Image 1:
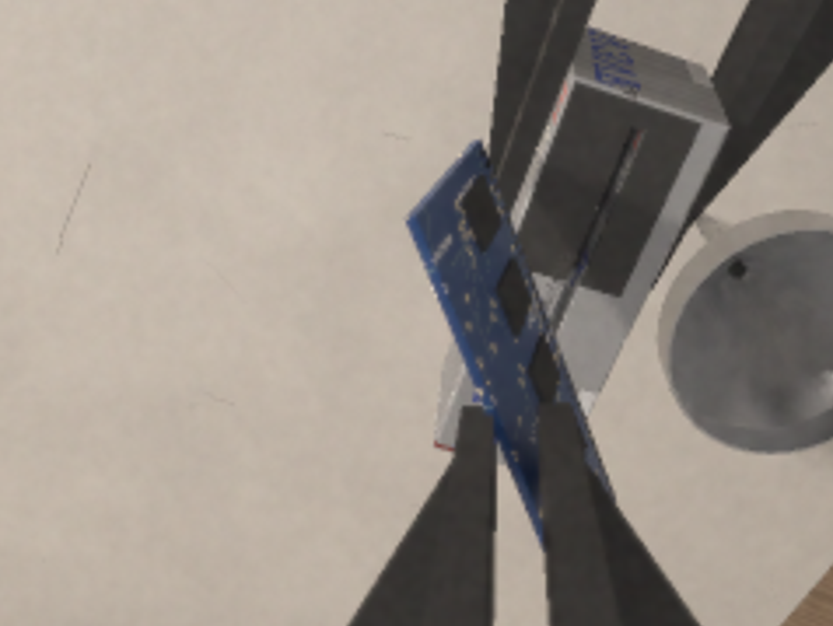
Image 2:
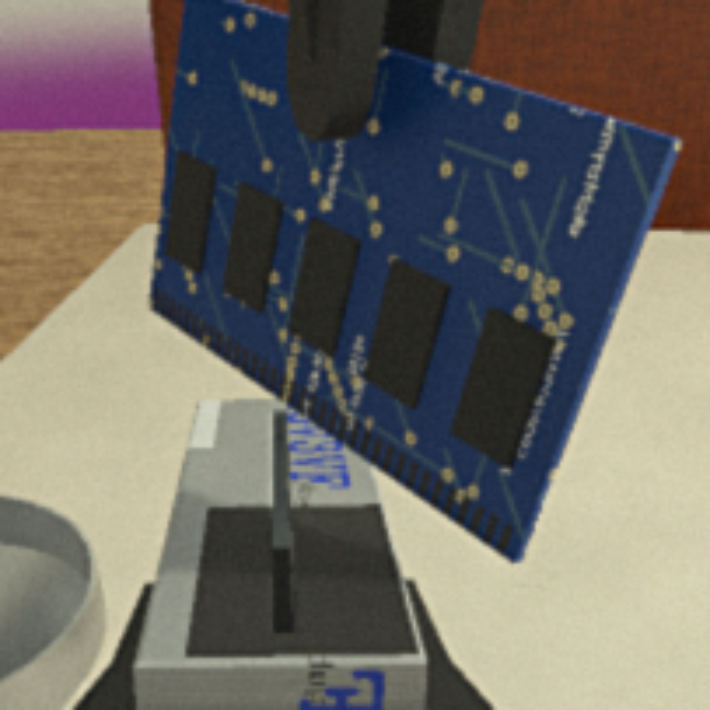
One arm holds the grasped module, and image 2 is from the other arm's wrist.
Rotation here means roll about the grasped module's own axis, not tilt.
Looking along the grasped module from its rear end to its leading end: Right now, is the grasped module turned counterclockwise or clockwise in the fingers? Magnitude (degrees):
counterclockwise, 19 degrees
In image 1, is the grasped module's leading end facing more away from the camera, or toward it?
away
